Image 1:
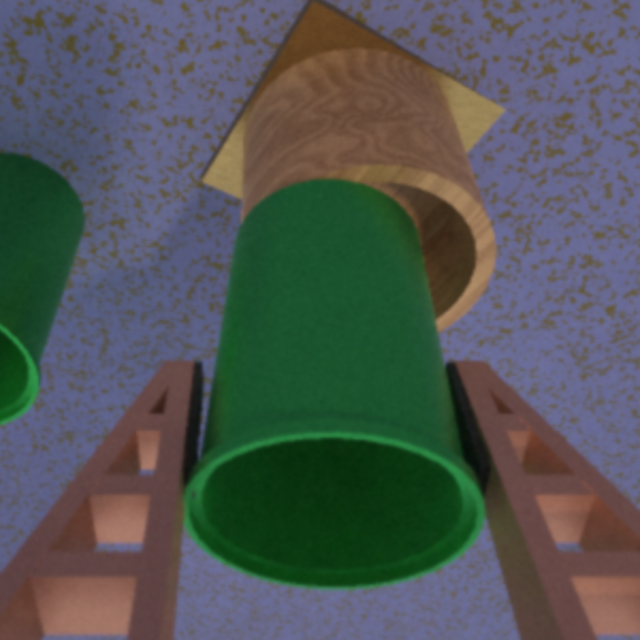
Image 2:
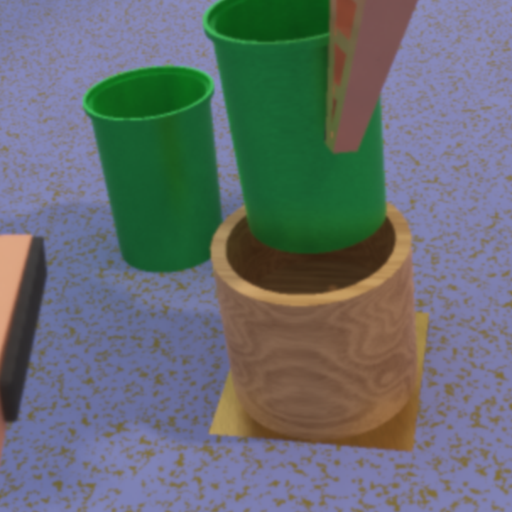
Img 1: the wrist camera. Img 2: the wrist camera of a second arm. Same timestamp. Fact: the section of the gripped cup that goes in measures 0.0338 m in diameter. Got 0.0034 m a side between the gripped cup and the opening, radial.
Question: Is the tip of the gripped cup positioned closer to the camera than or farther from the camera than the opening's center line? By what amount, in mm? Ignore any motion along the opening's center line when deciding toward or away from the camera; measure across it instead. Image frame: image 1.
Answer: 6.1 mm closer

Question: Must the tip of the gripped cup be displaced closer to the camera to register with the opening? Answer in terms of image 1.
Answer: No

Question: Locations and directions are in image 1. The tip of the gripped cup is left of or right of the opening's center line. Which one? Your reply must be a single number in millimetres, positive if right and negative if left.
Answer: -7.0

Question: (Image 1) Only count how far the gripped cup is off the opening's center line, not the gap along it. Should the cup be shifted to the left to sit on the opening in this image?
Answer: No

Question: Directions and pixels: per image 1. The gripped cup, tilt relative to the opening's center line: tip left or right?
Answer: Right

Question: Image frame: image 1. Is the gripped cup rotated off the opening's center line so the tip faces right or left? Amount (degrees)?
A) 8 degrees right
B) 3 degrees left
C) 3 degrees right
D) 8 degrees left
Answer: C
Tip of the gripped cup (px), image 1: [326, 254]
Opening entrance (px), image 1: [366, 270]
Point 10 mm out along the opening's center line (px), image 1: [372, 308]
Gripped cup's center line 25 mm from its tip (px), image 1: [327, 357]
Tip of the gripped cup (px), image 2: [316, 214]
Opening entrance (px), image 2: [309, 240]
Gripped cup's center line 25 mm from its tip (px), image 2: [305, 123]
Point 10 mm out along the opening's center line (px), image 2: [305, 205]
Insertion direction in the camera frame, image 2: [0.14, 0.85, 0.51]
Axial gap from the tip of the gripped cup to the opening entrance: 1.1 mm
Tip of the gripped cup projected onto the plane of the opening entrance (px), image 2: [317, 217]
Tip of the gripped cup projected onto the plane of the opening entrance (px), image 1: [325, 251]
